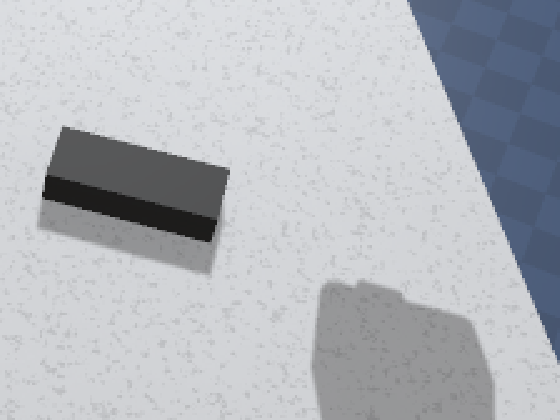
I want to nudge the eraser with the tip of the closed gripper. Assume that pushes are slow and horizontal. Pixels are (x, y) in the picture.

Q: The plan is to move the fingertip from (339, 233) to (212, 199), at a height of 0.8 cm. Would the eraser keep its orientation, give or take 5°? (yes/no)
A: yes
